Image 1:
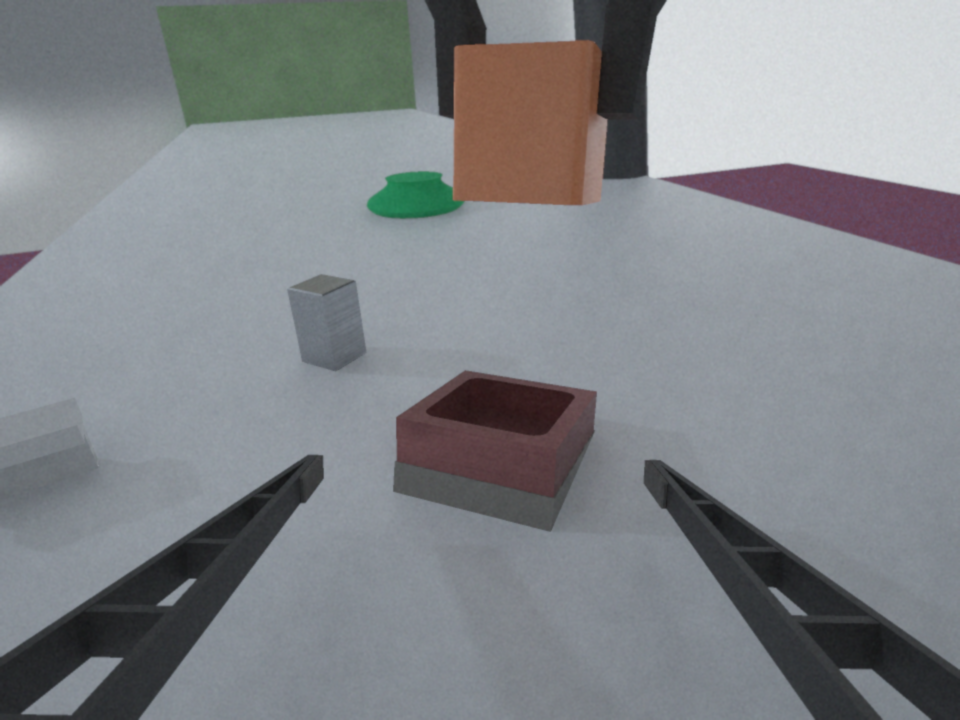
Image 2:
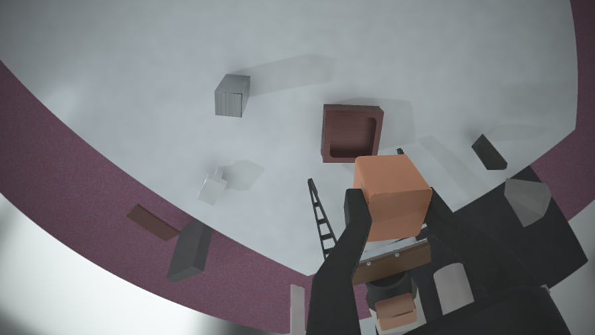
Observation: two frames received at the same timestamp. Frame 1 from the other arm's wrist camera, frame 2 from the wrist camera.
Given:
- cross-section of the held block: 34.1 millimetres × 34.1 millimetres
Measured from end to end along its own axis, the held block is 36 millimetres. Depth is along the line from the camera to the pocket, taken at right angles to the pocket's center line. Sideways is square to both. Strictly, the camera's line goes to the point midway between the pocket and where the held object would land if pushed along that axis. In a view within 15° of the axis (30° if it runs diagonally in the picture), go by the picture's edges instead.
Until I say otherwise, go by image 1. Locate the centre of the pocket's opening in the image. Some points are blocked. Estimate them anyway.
[503, 403]

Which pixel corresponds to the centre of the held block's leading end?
[530, 200]

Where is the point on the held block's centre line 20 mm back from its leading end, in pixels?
[534, 122]

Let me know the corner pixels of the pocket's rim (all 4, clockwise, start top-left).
[420, 414], [472, 376], [578, 393], [543, 438]

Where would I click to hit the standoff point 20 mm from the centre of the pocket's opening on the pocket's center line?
[505, 341]

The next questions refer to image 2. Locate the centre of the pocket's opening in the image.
[353, 138]

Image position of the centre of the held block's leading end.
[379, 178]

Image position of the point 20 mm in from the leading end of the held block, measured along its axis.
[389, 198]

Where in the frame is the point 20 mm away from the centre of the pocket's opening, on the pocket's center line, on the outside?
[358, 149]

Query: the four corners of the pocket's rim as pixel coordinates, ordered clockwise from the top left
[332, 116], [377, 117], [371, 157], [329, 157]

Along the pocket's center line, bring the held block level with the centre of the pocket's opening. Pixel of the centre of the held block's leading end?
[359, 138]

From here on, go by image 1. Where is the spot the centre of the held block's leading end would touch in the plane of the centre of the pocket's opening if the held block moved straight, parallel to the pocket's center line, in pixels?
[520, 406]

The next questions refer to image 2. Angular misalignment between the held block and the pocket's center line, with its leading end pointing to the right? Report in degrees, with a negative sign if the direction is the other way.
0.0

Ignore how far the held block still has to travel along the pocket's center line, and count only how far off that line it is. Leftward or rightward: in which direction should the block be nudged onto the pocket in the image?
Leftward

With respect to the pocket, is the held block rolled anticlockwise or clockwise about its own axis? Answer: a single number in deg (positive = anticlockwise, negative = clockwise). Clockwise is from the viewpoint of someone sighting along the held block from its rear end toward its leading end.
3.5

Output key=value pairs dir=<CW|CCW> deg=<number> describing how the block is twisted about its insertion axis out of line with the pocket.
dir=CCW deg=3.5

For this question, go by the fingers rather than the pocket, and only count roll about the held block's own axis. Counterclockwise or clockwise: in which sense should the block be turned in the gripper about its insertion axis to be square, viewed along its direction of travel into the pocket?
Clockwise

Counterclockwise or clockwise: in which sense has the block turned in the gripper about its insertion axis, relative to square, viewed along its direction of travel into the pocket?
Counterclockwise

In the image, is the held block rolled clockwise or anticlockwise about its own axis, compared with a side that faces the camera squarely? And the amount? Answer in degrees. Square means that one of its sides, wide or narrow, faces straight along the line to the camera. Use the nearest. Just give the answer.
Clockwise, 27.9°
